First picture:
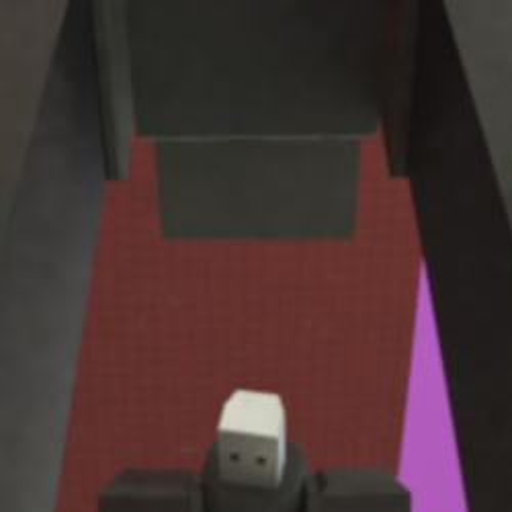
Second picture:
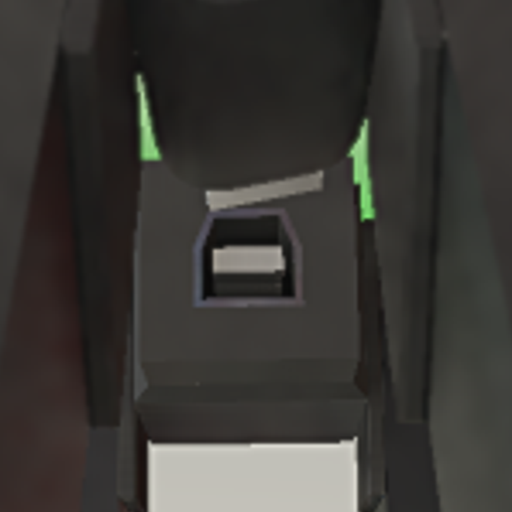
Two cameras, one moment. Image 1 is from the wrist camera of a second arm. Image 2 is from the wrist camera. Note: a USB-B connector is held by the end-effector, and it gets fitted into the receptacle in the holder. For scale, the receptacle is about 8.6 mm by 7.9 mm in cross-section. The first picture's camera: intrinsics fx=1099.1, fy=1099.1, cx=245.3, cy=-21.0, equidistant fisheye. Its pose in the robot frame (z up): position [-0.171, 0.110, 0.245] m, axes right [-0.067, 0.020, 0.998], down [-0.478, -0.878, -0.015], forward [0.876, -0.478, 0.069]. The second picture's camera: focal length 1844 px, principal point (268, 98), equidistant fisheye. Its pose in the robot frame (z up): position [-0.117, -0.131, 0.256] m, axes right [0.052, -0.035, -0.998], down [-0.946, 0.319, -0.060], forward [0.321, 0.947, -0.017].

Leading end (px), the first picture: (252, 412)
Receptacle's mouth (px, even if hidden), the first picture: (257, 181)
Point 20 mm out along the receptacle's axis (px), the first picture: (258, 307)
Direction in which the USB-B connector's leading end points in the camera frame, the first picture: [-0.02, -0.88, -0.48]
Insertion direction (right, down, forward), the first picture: [-0.01, -0.88, -0.48]
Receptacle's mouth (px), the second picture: (247, 257)
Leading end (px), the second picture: (255, 152)
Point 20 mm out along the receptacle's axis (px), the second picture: (245, 199)
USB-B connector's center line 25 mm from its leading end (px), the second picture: (251, 28)
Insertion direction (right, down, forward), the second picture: [0.00, 0.32, 0.95]
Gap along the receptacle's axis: 38.4 mm
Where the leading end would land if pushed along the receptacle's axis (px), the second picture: (256, 275)
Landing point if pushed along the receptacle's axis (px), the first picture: (249, 191)

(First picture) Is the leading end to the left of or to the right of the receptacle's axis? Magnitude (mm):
Left, 0.8 mm

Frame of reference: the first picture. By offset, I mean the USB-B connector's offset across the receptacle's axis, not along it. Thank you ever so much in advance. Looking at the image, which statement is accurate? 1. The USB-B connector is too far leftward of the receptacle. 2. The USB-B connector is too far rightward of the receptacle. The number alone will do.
1

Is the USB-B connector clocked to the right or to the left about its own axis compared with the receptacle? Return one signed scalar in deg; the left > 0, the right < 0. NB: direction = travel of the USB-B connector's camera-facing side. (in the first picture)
11

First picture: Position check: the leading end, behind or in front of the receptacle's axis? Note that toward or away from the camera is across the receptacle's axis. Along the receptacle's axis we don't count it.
In front

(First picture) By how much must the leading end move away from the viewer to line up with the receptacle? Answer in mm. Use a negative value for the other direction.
1.7

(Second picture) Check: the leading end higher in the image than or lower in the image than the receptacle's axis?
Lower

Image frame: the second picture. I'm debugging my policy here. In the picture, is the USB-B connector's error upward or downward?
Downward
